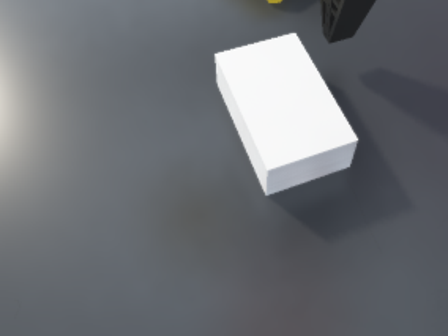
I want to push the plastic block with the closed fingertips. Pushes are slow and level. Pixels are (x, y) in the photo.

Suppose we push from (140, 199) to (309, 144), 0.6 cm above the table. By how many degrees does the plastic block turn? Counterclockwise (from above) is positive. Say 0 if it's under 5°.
38
